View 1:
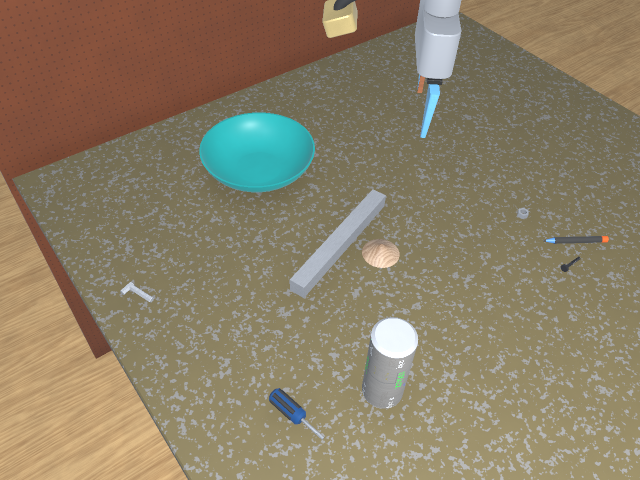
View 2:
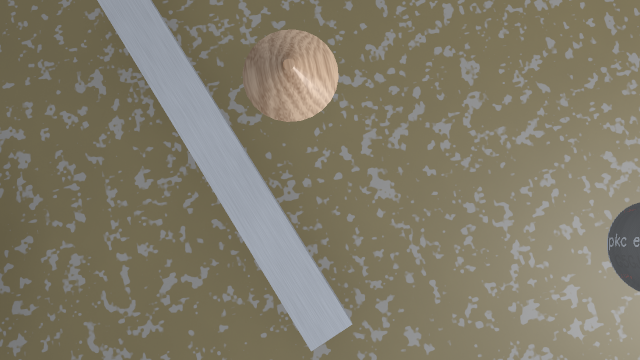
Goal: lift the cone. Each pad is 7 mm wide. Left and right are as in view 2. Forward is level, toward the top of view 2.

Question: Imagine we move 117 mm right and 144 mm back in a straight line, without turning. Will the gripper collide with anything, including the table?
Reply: No
